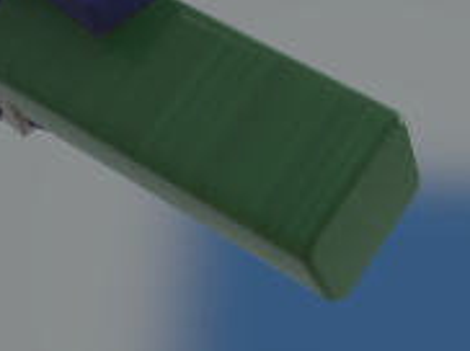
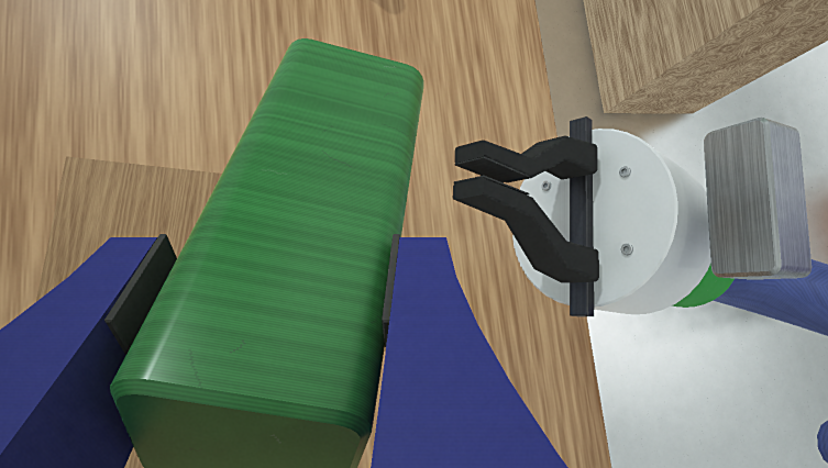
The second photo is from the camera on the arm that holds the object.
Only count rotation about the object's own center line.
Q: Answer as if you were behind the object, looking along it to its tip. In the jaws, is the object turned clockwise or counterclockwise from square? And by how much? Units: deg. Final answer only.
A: Clockwise, 15°
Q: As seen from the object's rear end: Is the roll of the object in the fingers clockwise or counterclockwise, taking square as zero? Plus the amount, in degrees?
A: Clockwise, 15°
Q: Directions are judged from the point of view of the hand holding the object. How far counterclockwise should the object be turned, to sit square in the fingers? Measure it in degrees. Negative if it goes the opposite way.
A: 15
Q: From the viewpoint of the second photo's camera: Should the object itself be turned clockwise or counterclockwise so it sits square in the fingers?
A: Counterclockwise
